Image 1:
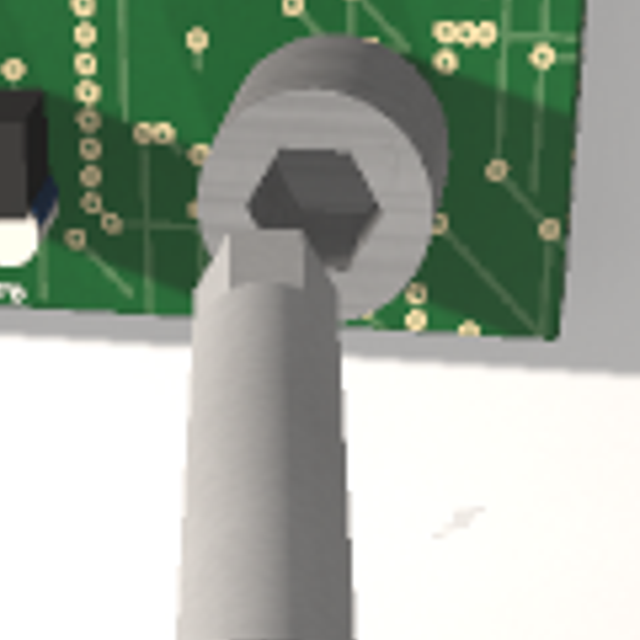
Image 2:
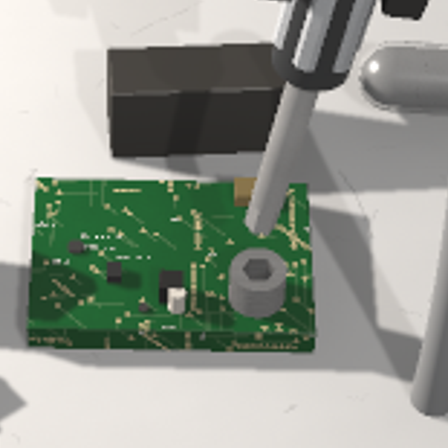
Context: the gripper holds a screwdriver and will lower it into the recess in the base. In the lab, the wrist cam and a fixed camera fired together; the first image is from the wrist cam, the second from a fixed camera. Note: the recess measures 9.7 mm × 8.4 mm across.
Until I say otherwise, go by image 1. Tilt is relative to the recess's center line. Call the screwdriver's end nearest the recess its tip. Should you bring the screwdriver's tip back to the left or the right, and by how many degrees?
The right, 8°
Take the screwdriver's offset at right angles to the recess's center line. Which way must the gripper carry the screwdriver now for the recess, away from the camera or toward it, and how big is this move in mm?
Away from the camera, 1 mm.
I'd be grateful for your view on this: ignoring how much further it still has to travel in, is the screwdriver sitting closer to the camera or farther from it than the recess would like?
closer
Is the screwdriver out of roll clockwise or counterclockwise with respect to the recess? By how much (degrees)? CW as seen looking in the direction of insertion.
0°
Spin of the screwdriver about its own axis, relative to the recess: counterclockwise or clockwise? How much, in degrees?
0°
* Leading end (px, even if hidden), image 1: (266, 287)
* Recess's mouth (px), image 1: (314, 210)
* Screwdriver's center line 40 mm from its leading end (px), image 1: (266, 597)
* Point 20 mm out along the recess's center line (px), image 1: (271, 326)
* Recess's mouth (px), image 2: (258, 269)
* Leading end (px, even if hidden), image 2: (259, 225)
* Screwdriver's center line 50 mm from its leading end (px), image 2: (299, 97)
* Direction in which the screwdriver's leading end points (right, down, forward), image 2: [-0.18, 0.63, 0.76]
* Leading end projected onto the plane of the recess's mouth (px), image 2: (255, 265)
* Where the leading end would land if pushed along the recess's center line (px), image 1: (303, 190)
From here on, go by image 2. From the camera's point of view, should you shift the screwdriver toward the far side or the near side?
The near side
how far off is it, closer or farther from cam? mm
farther, 1 mm
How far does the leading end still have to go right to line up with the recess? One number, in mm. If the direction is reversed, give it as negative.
1
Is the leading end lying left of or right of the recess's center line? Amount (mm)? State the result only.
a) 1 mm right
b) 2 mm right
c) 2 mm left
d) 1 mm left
d
